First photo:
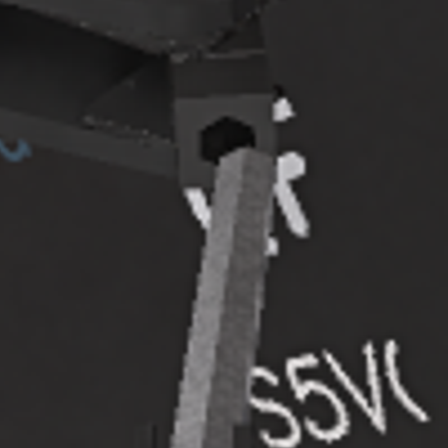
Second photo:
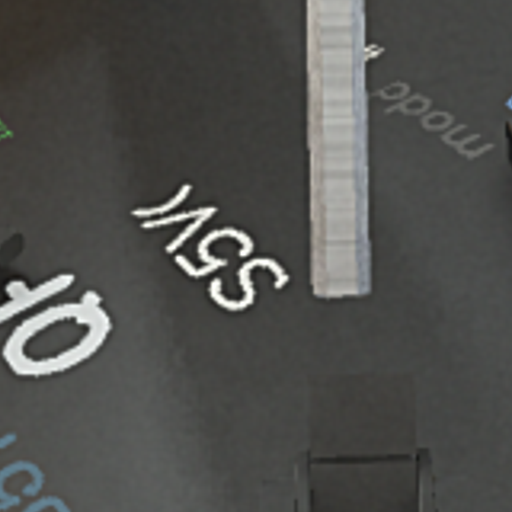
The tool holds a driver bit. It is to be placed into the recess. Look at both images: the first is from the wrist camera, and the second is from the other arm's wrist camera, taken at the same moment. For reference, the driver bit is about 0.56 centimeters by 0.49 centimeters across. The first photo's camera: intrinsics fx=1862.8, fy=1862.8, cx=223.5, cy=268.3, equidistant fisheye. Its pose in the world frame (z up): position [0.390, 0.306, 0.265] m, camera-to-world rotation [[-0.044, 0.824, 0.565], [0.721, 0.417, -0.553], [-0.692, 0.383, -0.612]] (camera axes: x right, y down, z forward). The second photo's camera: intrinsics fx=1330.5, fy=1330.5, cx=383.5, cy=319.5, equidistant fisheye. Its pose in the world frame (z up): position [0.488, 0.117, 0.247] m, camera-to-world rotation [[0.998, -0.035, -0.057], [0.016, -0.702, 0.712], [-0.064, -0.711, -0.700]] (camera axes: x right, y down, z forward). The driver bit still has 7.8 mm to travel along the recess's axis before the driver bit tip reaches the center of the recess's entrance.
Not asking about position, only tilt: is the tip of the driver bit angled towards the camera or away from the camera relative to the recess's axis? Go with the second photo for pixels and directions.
away
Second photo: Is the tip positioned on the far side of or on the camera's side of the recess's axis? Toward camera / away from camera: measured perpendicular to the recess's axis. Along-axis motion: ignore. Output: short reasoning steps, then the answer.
The second photo: tip at [341, 296], recess at [360, 374]
The first photo: tip at [248, 170], recess at [227, 142]
Let g be the gap along the axis, d the offset away from the second photo's camera, and s the offset to the right in the second photo
s ≈ -1.7 mm
In the second photo it looks 7.7 mm out along the axis: 1.0 g - 0.02 d = 7.7
In the first photo it looks 1.5 mm across the axis (right is positive): 1.0 d - 0.09 s = 1.5
Solving: g = 7.7 mm, d = 1.3 mm
=> far side
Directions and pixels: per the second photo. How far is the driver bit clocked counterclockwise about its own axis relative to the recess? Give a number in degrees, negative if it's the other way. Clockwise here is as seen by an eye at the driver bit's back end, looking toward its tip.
2
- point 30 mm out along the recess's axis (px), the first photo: [255, 333]
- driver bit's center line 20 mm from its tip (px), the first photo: [229, 301]
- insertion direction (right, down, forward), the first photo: [-0.08, -0.57, 0.82]
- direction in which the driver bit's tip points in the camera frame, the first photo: [0.09, -0.58, 0.81]
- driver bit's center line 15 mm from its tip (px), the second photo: [338, 144]
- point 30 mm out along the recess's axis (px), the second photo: [352, 73]
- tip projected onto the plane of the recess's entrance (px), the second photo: [343, 375]
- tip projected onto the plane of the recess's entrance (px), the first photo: [240, 126]
